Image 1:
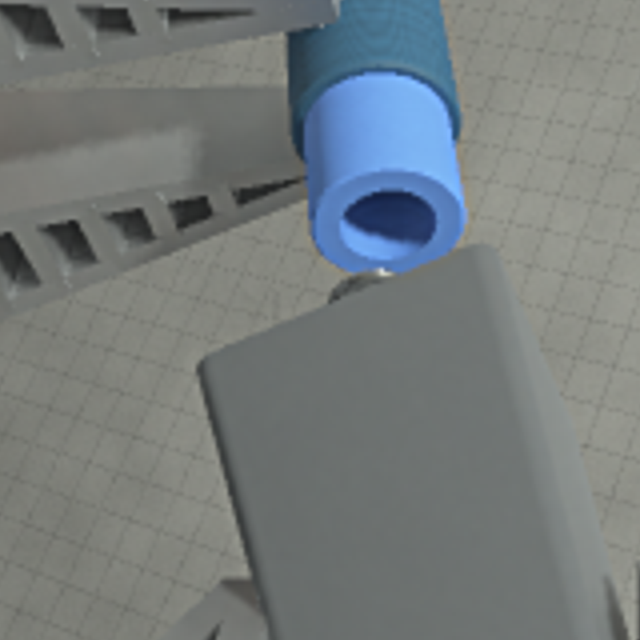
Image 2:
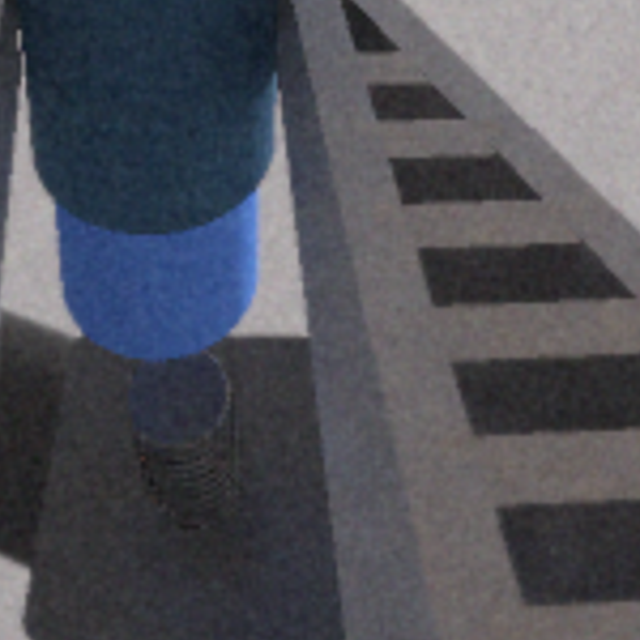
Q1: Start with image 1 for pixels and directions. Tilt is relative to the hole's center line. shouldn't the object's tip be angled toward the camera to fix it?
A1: yes
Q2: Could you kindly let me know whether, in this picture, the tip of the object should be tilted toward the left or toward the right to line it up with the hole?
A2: The tip should be tilted toward the right.
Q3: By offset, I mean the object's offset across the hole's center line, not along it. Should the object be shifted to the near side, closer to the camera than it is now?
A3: No
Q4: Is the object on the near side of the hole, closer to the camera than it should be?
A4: Yes
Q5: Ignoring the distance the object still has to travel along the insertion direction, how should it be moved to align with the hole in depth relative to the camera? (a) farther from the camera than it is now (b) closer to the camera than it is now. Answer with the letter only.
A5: a
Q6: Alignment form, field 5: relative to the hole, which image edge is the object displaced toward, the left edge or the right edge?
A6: Left edge
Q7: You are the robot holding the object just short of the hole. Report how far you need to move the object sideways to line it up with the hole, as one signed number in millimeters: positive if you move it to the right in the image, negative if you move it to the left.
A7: +2.8 mm
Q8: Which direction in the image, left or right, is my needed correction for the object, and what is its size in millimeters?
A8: Right, 2.8 mm
